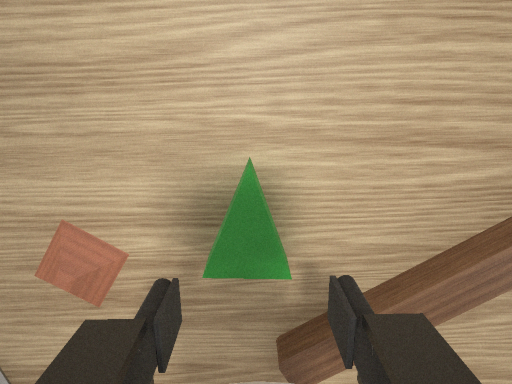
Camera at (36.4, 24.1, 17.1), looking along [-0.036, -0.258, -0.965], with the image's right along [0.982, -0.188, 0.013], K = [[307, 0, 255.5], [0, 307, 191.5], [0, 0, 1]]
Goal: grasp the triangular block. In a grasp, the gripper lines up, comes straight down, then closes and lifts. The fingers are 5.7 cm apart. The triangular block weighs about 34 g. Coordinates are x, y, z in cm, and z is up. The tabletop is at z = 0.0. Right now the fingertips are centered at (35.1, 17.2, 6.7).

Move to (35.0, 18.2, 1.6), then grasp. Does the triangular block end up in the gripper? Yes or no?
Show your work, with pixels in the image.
Open fingertips: (195, 226) and (301, 224)
Their height above the table: 1.6 cm
Way in: clear.
The fingers overlap it by 1.1 cm from their tips.
Width at the pads: 3.3 cm
Once gripped, the pads press on it about 20° from head-on.
Weight: about 34 g
Center of mass: (248, 233), 0.5 cm horizontally from the middle of where it's gripped
The pads can hold that.
Answer: Yes

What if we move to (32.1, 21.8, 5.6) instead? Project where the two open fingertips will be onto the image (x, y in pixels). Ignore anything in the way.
(80, 192) and (229, 190)

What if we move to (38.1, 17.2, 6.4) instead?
(255, 282) and (400, 279)
